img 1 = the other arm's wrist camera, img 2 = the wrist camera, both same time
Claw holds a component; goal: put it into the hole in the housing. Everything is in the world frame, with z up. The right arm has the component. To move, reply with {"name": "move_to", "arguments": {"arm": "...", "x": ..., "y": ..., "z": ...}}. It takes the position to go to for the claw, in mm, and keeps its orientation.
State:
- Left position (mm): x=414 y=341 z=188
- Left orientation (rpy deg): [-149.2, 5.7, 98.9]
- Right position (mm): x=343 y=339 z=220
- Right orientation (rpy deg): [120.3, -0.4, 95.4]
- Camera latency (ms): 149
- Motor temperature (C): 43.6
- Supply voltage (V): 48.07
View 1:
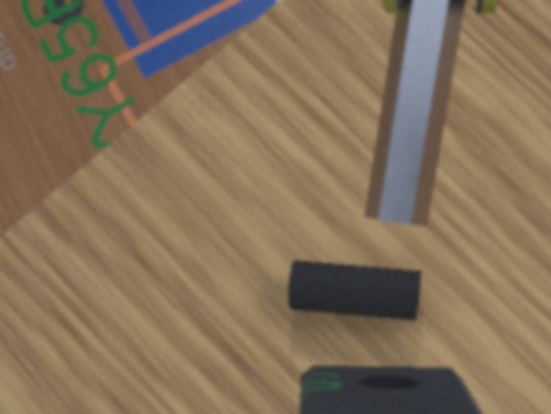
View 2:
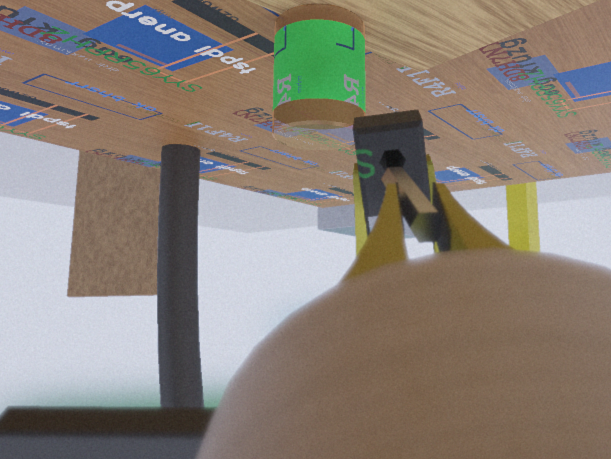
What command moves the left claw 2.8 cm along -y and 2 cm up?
{"name": "move_to", "arguments": {"arm": "left", "x": 414, "y": 313, "z": 208}}
